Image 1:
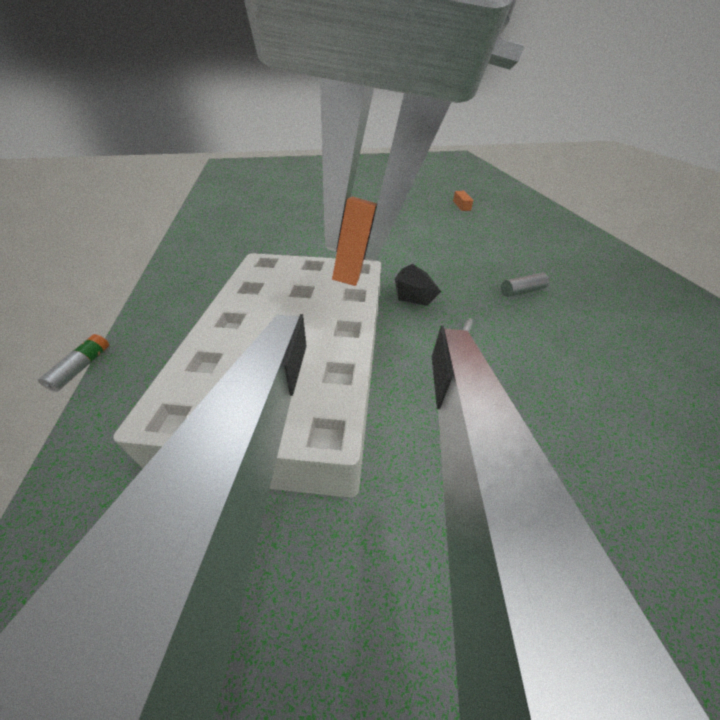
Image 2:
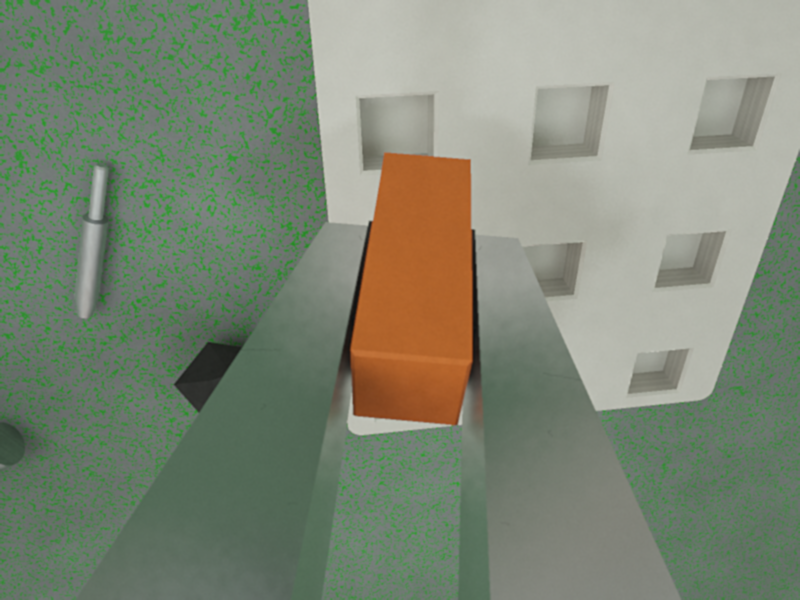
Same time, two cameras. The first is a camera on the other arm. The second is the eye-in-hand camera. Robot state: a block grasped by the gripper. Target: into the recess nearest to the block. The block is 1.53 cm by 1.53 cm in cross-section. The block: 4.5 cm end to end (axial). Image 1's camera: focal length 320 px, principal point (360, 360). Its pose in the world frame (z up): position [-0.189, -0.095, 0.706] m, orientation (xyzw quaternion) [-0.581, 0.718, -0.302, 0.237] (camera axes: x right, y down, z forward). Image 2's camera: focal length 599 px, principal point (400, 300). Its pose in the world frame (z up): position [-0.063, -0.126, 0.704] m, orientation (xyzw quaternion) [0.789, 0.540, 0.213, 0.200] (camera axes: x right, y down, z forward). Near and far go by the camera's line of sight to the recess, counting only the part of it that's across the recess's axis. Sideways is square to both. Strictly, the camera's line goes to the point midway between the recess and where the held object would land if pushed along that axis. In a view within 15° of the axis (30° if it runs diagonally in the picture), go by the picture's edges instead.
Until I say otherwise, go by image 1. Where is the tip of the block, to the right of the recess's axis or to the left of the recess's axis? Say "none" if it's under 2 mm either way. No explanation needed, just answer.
none
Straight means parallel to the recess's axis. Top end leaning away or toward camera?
away
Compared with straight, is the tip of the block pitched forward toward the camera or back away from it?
The tip is pitched forward toward the camera.
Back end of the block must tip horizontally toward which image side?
Left
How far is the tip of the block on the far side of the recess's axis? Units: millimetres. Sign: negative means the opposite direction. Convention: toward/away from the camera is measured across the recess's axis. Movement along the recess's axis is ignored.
-2.9
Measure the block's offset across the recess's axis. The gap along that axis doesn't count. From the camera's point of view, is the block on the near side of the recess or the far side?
The near side.
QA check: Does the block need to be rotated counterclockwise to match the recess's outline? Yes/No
Yes
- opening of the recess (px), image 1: (347, 328)
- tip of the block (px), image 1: (345, 279)
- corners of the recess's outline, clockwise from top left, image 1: (337, 319), (361, 321), (358, 337), (333, 335)
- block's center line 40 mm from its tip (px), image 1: (360, 211)
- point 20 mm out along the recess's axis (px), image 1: (347, 304)
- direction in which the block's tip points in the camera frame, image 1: [-0.23, 0.82, 0.52]
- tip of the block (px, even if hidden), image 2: (424, 189)
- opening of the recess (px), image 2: (398, 134)
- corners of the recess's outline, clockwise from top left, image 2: (359, 99), (435, 95), (434, 167), (363, 172)
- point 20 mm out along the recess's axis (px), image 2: (409, 164)
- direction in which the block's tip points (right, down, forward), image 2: [0.08, -0.73, 0.68]
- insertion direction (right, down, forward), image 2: [-0.12, -0.55, 0.83]
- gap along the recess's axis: 40.9 mm
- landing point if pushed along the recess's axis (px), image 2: (398, 122)
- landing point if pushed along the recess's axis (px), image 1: (346, 330)
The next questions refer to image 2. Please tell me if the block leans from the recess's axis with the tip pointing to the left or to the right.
right
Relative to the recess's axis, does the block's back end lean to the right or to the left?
left
